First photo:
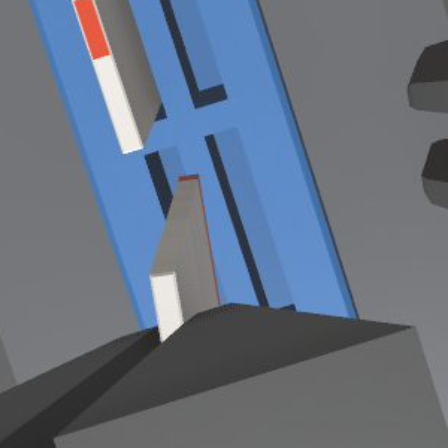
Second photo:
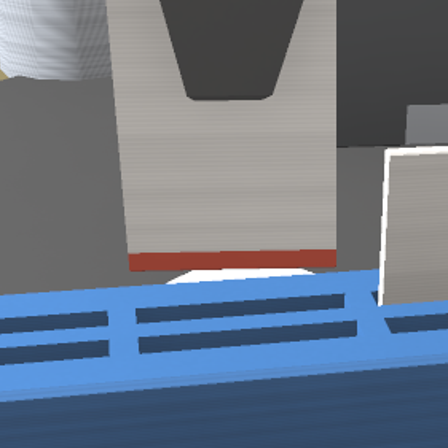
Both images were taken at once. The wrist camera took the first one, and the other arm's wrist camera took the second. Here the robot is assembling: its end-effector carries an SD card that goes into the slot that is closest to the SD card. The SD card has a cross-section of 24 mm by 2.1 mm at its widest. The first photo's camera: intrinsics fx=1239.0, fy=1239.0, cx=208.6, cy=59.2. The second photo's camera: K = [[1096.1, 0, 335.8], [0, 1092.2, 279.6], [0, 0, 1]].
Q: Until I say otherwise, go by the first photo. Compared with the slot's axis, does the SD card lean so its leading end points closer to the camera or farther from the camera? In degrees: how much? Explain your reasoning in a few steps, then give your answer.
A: Leading end at x=207, y=281
10 mm back along its center line: x=201, y=314
If it were straight, that would be at x=204, y=312
The difference has a component of 2.8 px farther from the camera
At about 9.61 px/mm, that's 2.8 / 9.61 = 0.3 mm
Its back end leans asin(0.3 / 10) = 2° that way, so its leading end points closer to the camera
=> 2 deg closer
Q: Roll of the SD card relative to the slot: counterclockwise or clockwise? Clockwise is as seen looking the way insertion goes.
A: Clockwise
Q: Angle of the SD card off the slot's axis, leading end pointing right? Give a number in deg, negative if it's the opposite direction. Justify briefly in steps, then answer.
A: Leading end at x=207, y=281
10 mm back along its center line: x=201, y=314
If it were straight, that would be at x=204, y=312
The difference has a component of 2.3 px left
At about 9.98 px/mm, that's 2.3 / 9.98 = 0.2 mm
Its back end leans asin(0.2 / 10) = 1° that way, so its leading end points right
=> +1
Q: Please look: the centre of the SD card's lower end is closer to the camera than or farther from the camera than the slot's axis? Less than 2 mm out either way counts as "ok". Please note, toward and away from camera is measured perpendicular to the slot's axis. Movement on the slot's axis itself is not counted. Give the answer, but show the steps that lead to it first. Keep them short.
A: The first photo: leading end at x=207, y=281, slot at x=195, y=256
The second photo: leading end at x=233, y=266, slot at x=243, y=308
Let g be the gap along the axis, d the offset away from the first photo's camera, and s the offset to the right in the first photo
s ≈ 1.6 mm
In the first photo it looks 2.4 mm out along the axis: 0.29 g + 0.96 d - 0.02 s = 2.4
In the second photo it looks 4.9 mm out along the axis: 0.88 g + 0.14 d - 0.45 s = 4.9
Solving: g = 6.3 mm, d = 0.6 mm
=> ok
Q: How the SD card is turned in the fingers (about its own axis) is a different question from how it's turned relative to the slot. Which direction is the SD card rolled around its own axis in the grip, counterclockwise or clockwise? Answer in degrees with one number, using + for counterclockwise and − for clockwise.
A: -9
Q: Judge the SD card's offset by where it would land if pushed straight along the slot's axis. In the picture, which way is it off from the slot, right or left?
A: right
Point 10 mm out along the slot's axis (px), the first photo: x=191, y=284
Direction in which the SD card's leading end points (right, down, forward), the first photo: [0.05, -0.16, 0.99]
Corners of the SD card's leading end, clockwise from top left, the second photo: x=131, y=264, x=335, y=260, x=336, y=268, x=129, y=272
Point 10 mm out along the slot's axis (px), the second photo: x=242, y=232
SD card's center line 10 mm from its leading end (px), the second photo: x=230, y=186
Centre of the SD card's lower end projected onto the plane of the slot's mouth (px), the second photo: x=234, y=313
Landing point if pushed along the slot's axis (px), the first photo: x=208, y=263
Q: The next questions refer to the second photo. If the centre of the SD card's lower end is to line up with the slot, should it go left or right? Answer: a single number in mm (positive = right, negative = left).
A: +1.1
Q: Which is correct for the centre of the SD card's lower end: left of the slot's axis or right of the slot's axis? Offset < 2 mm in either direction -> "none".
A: none
